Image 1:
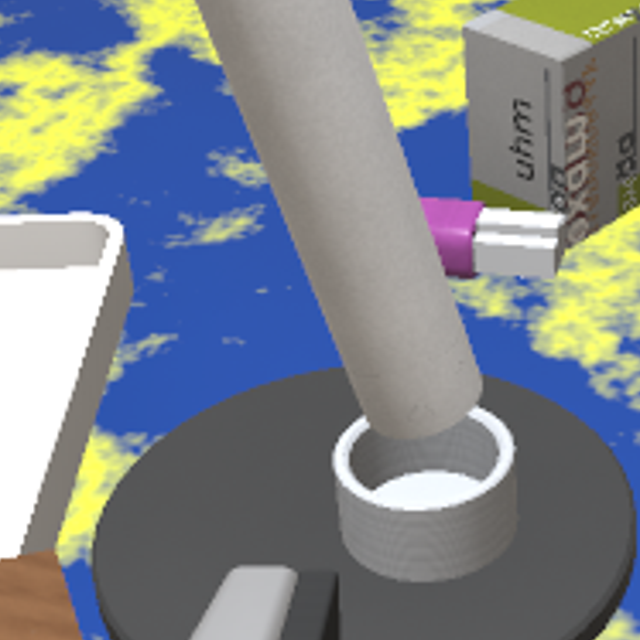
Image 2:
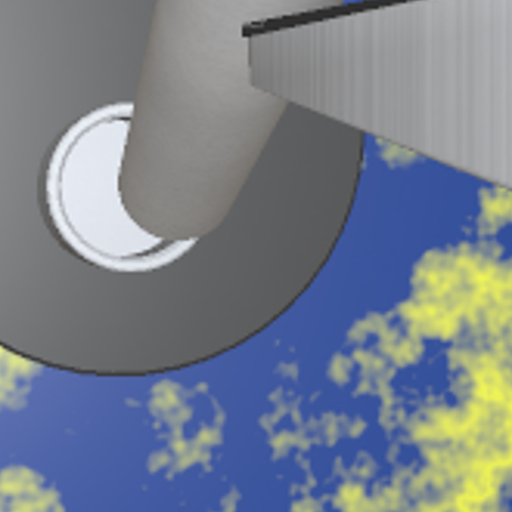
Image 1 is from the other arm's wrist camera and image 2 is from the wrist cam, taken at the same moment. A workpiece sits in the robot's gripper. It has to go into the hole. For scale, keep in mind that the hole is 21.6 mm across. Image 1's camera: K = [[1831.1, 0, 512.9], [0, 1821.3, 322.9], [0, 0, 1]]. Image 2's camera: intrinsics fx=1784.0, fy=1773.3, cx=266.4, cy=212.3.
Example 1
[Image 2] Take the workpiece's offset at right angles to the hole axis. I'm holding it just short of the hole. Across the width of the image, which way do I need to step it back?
To the left.
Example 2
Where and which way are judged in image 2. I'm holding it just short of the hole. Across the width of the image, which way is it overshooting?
To the right.
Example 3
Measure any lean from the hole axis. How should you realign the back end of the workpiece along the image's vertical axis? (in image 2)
Tilt it down
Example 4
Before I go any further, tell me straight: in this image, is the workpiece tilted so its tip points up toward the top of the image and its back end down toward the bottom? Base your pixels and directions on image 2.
No
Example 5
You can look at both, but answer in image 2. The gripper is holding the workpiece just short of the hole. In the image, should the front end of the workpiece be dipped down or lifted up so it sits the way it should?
up
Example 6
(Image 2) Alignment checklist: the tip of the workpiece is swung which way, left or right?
right
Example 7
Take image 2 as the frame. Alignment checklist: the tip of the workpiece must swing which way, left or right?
left
